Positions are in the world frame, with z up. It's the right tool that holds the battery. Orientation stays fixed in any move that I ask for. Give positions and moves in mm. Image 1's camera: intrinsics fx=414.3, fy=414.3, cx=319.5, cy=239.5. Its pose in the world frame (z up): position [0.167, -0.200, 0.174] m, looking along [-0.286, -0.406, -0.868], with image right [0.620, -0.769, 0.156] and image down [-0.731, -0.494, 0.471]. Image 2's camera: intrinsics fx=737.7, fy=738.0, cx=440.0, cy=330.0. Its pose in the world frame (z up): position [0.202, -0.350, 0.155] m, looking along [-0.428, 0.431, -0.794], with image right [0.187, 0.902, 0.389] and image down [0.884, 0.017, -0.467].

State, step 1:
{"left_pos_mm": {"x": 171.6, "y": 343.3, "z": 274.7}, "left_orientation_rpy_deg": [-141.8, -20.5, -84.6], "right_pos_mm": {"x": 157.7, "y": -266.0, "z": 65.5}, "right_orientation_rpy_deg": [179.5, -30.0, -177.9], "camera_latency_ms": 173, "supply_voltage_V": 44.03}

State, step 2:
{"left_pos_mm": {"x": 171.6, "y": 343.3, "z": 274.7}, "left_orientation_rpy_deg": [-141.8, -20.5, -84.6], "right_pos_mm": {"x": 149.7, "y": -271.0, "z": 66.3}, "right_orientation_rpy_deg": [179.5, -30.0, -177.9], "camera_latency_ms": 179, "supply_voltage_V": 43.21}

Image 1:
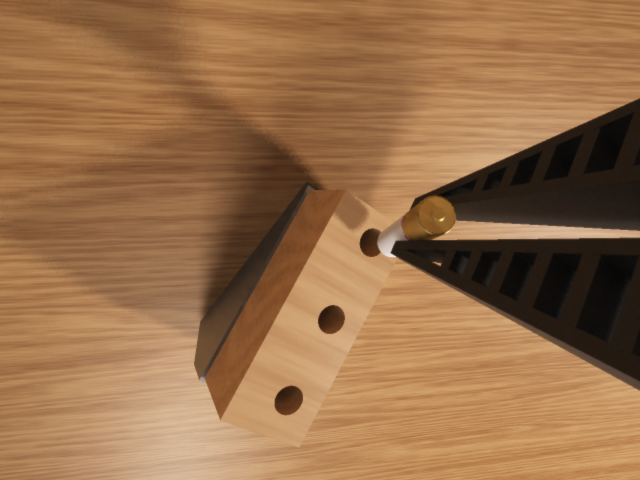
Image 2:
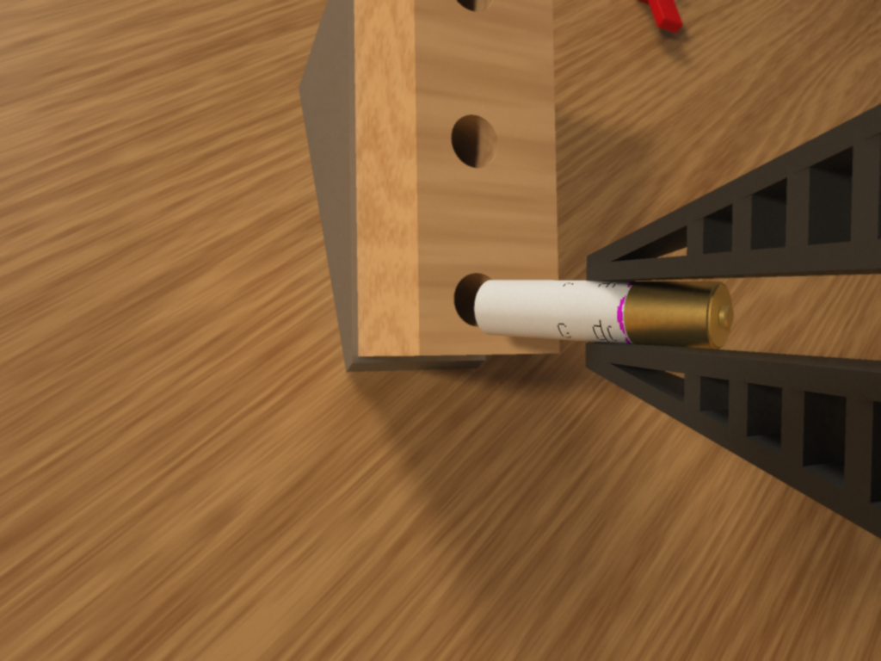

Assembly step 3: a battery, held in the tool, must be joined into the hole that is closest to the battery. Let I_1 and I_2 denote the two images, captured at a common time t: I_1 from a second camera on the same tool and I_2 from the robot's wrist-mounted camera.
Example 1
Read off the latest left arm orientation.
[-141.8, -20.5, -84.6]
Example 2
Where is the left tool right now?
{"x": 171.6, "y": 343.3, "z": 274.7}
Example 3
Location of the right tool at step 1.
{"x": 157.7, "y": -266.0, "z": 65.5}
